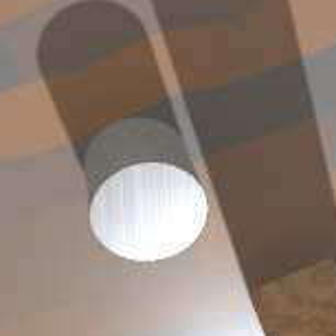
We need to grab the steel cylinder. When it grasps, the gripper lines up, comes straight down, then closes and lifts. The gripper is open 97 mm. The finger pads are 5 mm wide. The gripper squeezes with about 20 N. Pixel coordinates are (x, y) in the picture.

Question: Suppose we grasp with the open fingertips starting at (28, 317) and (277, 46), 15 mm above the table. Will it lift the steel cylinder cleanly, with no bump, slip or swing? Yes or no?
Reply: Yes
